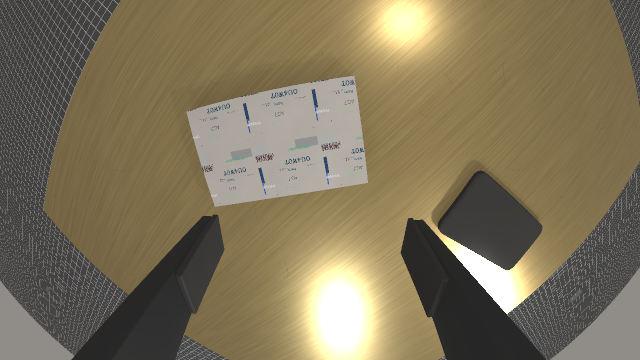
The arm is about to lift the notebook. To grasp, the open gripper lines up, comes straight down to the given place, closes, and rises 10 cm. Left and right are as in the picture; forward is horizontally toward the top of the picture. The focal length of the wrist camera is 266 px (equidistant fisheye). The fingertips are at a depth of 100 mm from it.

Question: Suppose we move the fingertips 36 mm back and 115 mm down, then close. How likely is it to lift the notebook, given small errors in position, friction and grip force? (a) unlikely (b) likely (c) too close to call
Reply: a

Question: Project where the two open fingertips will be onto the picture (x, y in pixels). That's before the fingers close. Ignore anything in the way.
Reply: (271, 192) and (357, 194)
